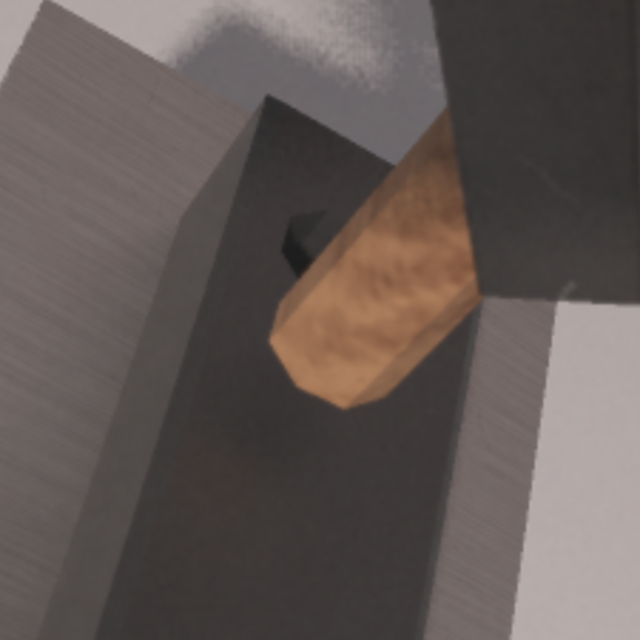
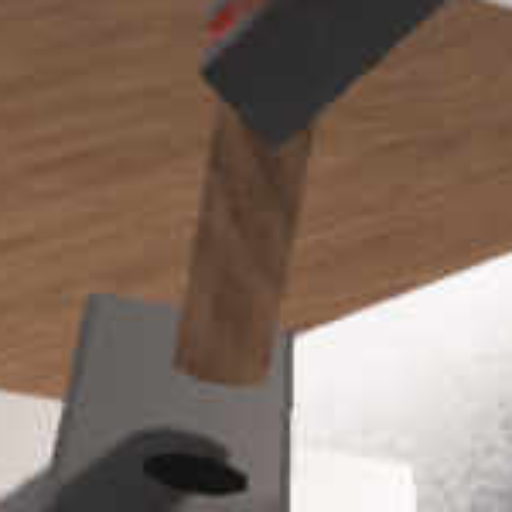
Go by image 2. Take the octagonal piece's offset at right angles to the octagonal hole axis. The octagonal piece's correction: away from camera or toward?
Toward the camera.
